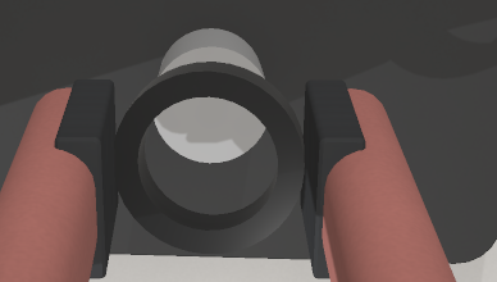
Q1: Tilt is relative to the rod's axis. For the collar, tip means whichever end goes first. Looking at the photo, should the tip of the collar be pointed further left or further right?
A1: It should be pointed further left.
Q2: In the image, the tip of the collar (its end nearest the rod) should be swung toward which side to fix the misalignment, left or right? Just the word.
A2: left
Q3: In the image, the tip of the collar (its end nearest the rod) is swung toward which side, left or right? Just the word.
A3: right
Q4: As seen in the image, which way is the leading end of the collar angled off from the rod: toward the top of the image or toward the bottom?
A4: top
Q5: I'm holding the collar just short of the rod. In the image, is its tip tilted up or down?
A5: Up
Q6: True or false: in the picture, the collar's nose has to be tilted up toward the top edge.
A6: False
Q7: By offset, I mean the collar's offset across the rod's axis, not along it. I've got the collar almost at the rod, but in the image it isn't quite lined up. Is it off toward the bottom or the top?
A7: bottom
